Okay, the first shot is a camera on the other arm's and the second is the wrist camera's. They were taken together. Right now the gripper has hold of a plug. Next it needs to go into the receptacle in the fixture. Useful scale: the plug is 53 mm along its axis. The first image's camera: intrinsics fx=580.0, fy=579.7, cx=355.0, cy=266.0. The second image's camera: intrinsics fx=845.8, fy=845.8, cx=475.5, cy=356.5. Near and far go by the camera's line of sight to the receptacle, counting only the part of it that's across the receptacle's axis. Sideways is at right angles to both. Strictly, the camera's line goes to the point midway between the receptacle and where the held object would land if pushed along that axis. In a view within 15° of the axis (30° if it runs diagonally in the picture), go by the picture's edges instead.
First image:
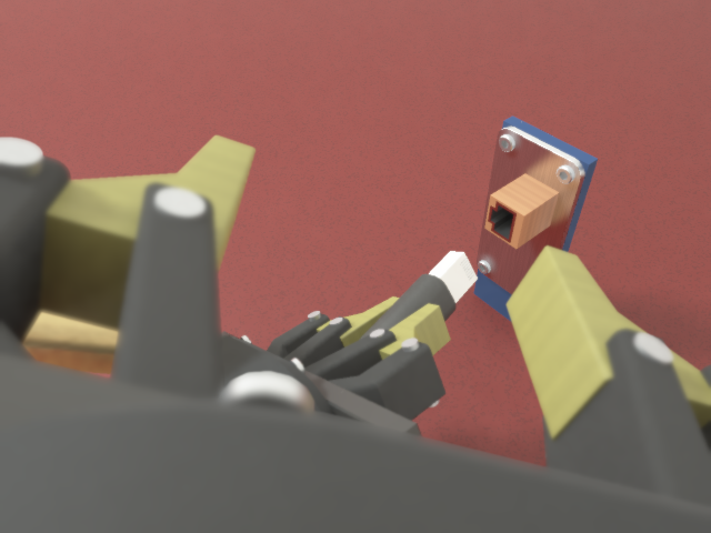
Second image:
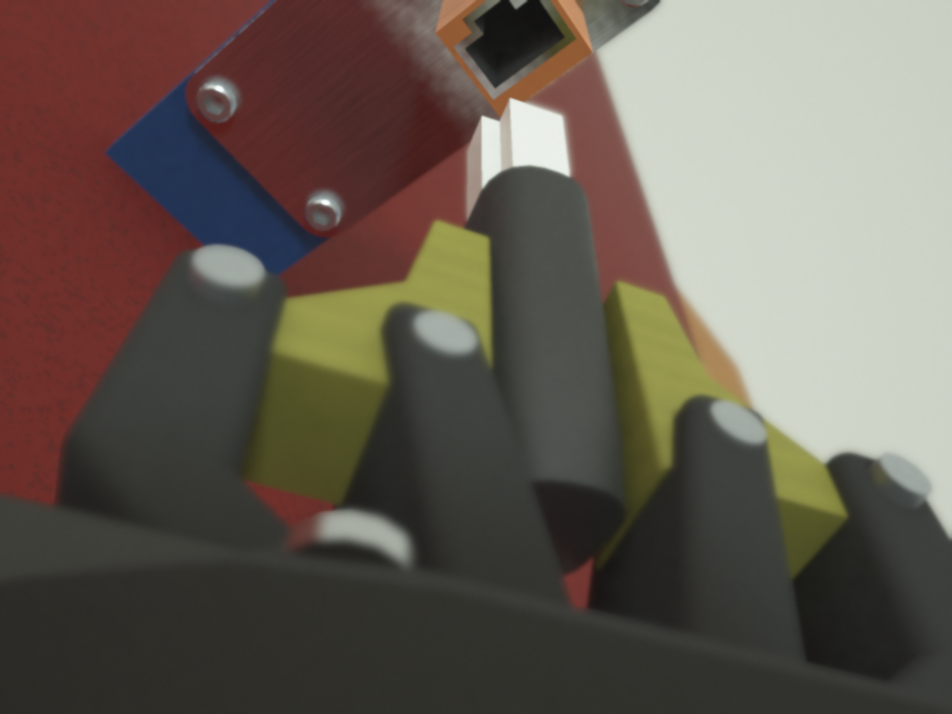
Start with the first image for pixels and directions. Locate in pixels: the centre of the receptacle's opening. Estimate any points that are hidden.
x=503, y=222
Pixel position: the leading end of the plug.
x=464, y=264
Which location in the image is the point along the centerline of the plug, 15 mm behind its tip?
x=438, y=291
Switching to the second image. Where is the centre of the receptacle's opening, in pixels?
x=514, y=42
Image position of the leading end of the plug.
x=517, y=146
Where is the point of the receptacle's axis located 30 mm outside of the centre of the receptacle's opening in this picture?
x=516, y=125
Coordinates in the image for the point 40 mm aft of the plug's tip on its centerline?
x=531, y=404
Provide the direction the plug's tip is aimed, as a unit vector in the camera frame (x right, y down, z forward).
[0.00, -0.74, 0.67]
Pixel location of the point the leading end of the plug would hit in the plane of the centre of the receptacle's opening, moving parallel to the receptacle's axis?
x=515, y=76
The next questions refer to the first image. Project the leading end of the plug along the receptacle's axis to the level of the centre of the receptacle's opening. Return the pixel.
x=510, y=233
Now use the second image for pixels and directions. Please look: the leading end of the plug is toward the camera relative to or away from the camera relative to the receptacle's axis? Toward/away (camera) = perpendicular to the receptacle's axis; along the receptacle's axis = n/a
Away
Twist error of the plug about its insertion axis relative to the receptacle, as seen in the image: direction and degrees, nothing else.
counterclockwise 32°
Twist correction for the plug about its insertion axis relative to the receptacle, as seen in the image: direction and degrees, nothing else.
clockwise 32°
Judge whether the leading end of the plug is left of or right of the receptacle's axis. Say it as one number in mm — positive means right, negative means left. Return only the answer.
0
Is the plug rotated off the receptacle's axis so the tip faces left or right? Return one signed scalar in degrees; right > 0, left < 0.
-1
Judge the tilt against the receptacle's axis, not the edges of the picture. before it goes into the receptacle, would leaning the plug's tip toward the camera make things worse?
yes
